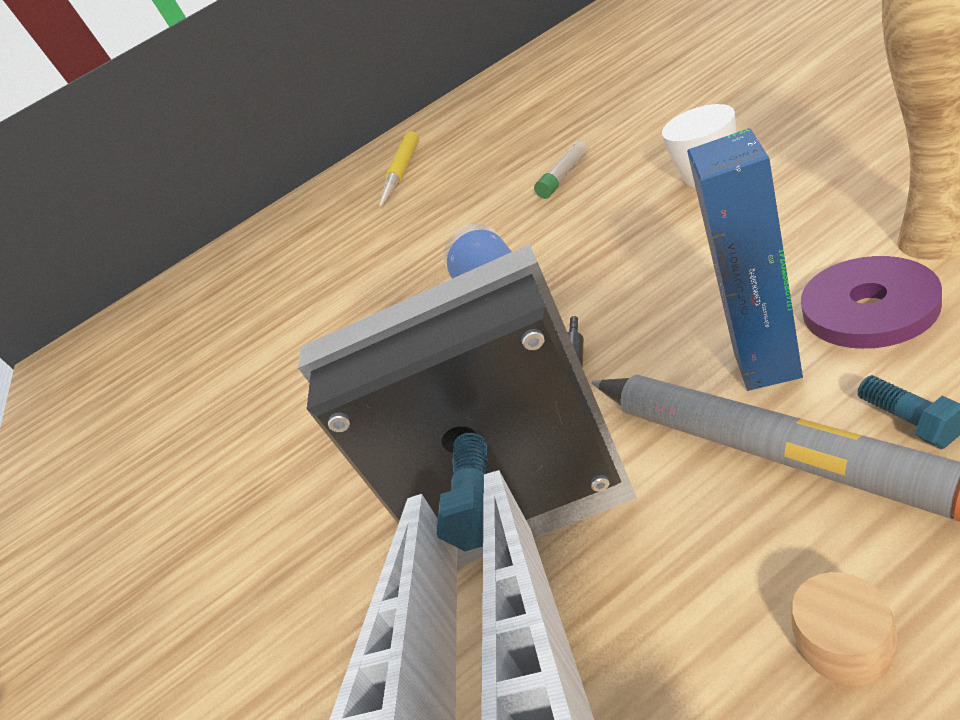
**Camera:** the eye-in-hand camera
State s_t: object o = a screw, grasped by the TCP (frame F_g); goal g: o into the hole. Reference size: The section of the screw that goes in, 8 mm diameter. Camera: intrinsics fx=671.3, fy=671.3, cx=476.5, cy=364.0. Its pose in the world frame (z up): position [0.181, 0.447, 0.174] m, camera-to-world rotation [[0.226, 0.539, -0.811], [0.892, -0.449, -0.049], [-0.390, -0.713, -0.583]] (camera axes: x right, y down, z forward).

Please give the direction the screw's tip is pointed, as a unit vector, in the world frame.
[-0.97, 0.21, -0.09]

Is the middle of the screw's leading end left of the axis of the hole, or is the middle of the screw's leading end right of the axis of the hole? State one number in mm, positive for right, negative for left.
+2.2

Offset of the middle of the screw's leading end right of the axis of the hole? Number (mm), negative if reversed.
+2.2

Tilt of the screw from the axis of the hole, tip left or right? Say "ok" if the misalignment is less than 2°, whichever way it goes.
Right

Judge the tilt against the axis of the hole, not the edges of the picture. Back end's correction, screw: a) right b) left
a

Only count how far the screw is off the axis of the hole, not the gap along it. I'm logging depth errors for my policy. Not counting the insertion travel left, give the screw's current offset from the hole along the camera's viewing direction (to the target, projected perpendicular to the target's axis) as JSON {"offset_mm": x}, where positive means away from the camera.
{"offset_mm": -5.8}

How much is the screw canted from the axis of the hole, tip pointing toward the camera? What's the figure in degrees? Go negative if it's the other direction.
-3

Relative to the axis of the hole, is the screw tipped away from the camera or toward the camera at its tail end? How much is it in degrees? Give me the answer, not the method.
Toward, 3°

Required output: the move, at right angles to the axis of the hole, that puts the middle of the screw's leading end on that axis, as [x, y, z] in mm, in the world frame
[-0.4, -3.8, -4.9]

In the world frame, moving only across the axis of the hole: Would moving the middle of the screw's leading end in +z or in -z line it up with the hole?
-z

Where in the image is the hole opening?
[459, 440]

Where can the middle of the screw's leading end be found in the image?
[470, 445]

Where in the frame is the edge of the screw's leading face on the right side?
[486, 443]

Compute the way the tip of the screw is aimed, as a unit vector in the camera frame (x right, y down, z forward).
[0.00, -0.55, 0.83]

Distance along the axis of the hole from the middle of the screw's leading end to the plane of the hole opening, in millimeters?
8.5 mm

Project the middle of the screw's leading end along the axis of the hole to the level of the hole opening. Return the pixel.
[465, 421]

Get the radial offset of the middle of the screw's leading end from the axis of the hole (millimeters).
6.2 mm
